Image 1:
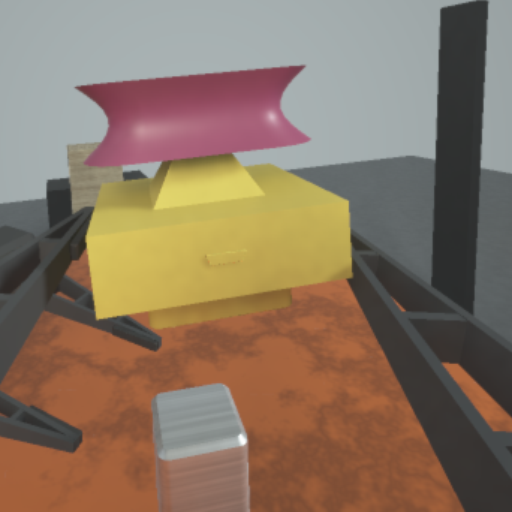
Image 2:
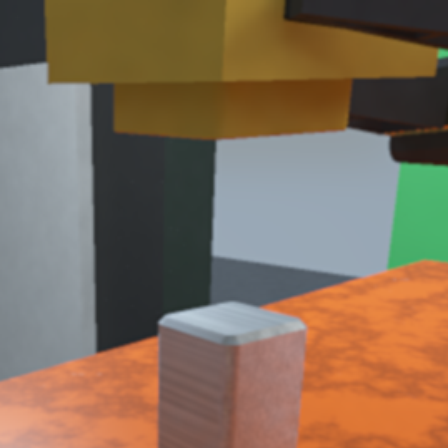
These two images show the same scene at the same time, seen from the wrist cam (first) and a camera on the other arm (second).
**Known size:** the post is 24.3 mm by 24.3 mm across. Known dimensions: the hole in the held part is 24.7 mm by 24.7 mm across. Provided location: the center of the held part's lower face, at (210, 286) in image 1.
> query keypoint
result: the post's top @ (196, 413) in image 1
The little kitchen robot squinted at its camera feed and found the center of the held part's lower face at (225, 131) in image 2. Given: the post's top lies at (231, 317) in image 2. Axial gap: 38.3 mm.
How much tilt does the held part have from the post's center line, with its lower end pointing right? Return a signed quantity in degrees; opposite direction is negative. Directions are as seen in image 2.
-1

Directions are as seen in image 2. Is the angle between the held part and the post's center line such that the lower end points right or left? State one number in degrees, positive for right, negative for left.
-1

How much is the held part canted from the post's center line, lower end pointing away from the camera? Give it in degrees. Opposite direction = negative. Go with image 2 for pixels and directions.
3

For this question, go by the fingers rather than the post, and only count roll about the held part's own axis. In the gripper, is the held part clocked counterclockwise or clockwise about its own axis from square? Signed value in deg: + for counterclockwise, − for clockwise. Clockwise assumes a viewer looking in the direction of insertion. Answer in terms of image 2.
11

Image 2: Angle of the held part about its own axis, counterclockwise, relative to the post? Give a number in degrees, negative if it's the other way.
-2

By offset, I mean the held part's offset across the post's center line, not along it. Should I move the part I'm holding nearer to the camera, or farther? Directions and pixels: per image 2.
I should move it nearer.

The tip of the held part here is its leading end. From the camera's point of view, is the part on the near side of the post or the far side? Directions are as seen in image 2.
The far side.
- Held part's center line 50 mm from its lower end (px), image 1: (193, 103)
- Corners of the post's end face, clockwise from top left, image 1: (155, 394), (222, 382), (242, 435), (163, 450)
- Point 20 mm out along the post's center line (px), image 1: (192, 348)
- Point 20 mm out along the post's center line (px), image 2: (236, 224)
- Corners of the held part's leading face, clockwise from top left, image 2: (109, 131), (231, 124), (351, 130), (217, 140)
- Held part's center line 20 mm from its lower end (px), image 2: (232, 22)
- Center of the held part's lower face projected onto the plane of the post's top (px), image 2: (218, 311)
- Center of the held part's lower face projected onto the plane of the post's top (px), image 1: (216, 412)

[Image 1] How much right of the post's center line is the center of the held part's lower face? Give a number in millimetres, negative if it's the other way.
5.7

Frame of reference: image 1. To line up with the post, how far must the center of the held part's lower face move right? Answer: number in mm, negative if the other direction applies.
-5.7

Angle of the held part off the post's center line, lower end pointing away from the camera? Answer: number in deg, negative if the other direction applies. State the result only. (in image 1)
-1
